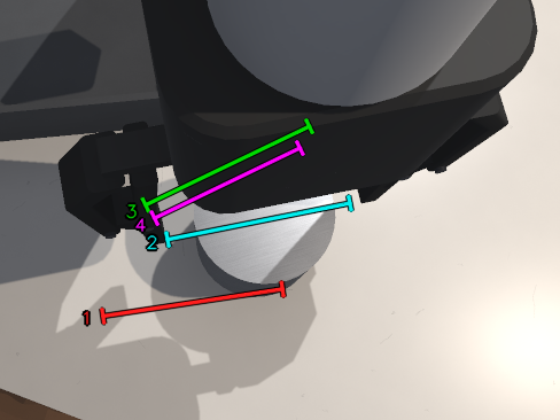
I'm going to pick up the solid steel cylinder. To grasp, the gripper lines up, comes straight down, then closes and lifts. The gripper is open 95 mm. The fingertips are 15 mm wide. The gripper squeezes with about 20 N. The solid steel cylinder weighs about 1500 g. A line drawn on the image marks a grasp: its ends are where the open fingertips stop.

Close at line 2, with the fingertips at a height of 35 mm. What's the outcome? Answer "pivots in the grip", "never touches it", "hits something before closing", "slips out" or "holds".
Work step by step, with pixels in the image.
Open fingertips: (167, 239) and (349, 203)
Way in: clear.
The fingers overlap it by 21 mm from their tips.
Width at the pads: 66 mm
Once gripped, the pads press on it head-on.
Weight: about 1500 g
Center of mass: (259, 227), 1 mm horizontally from the middle of where it's gripped
The pads can hold that.
Answer: holds
